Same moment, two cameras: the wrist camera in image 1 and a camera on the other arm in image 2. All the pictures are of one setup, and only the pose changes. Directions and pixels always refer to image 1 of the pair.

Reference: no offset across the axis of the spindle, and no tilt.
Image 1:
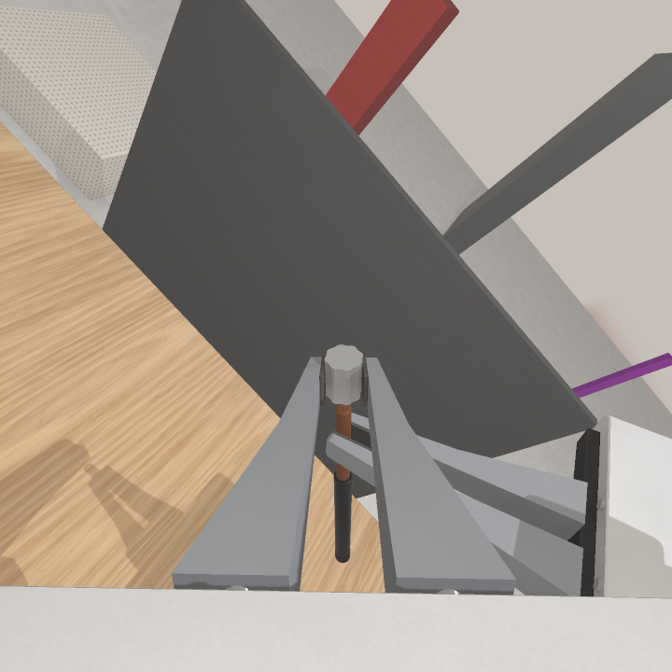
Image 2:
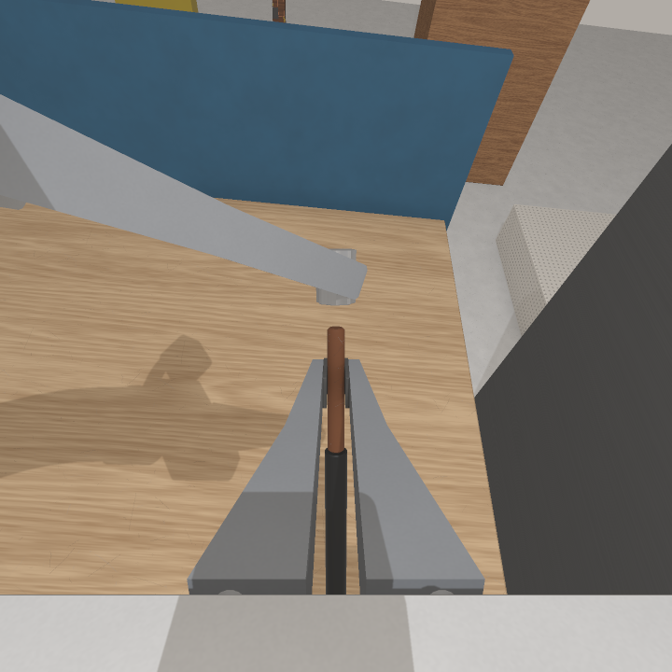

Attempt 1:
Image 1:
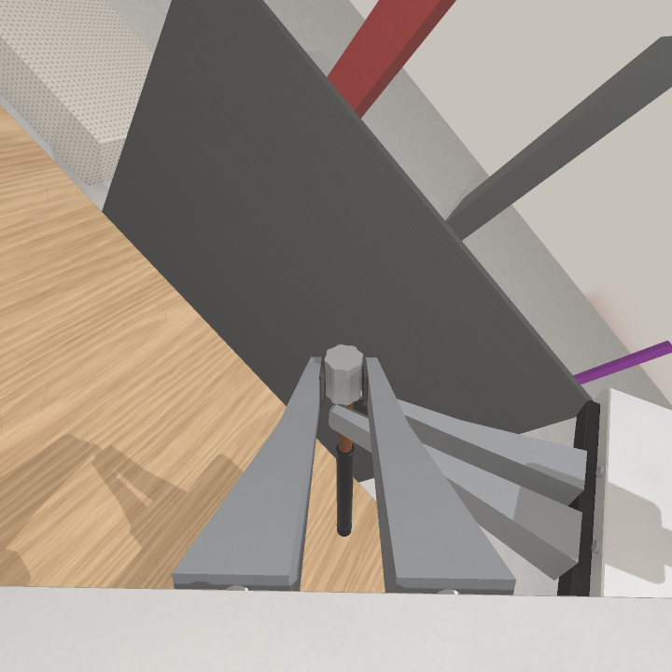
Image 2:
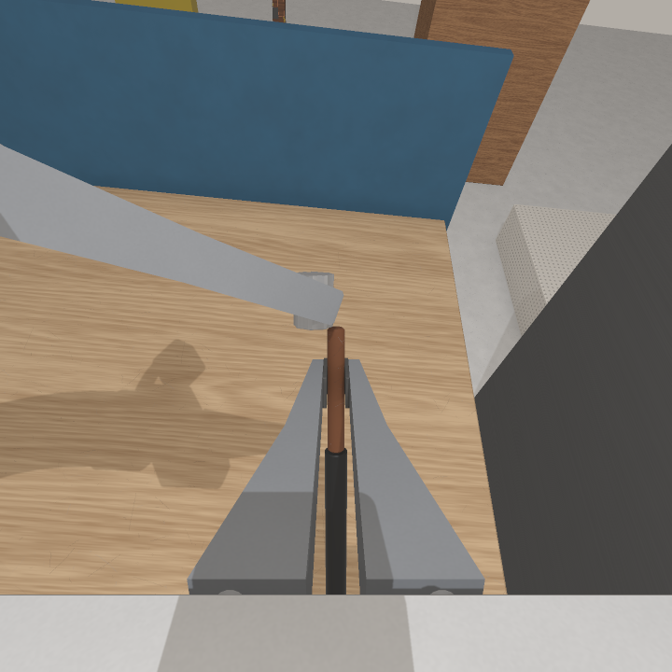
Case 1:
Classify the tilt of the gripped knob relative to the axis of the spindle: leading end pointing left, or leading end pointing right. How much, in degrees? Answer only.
0°
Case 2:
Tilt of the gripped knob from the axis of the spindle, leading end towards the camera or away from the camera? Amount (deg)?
Towards, 1°
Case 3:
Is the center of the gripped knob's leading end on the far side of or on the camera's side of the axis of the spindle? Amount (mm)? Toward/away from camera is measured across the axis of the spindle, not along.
Camera's side, 9.7 mm
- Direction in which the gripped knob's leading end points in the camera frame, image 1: [0.01, 0.77, 0.64]

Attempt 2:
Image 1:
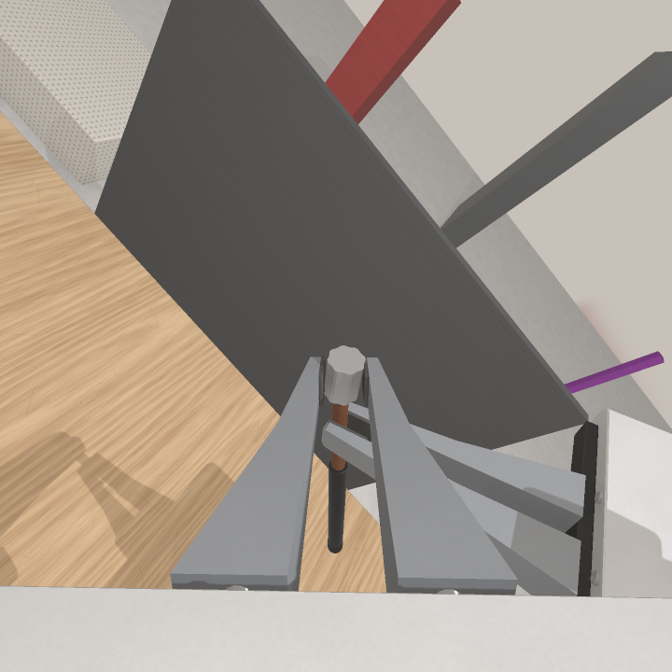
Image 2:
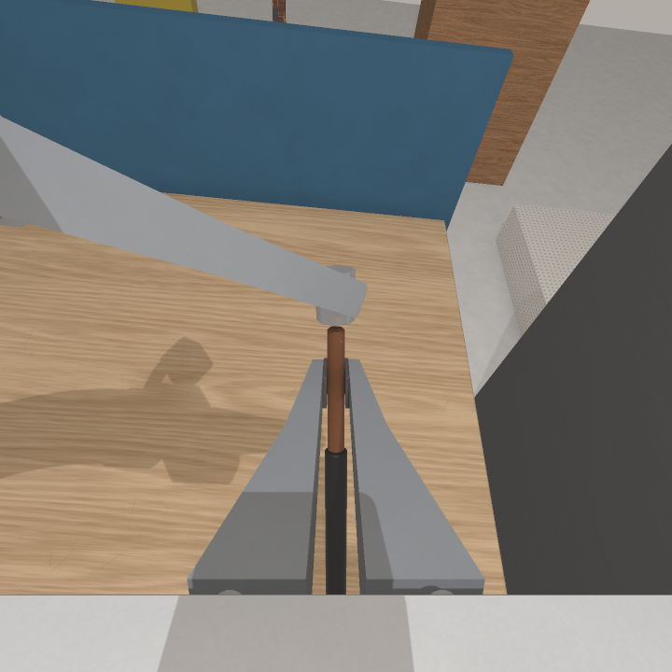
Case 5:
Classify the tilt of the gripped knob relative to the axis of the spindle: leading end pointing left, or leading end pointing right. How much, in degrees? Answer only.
Left, 5°
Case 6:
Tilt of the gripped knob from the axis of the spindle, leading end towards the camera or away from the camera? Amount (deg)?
Away, 3°
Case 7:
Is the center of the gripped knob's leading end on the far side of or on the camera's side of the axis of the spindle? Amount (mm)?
0.0 mm
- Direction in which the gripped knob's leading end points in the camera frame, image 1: [-0.11, 0.71, 0.70]

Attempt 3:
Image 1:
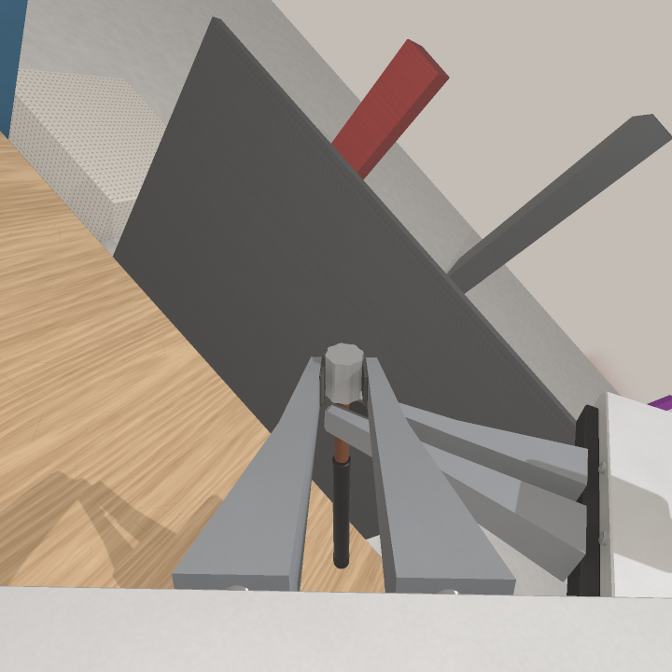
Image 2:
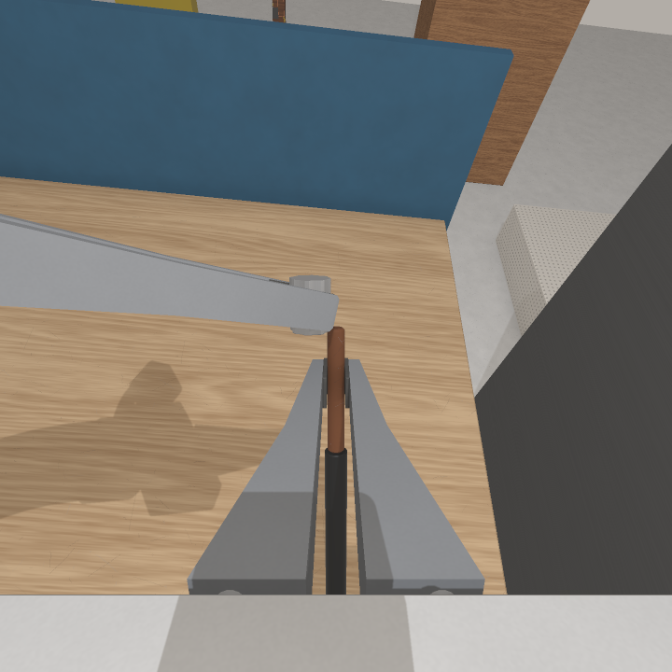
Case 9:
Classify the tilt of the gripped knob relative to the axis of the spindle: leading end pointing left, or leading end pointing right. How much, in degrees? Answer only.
Left, 1°
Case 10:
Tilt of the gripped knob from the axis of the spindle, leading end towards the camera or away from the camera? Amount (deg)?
0°
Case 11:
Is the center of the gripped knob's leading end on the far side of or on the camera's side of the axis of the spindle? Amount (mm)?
Camera's side, 11.7 mm
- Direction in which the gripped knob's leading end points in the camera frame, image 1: [-0.02, 0.84, 0.54]
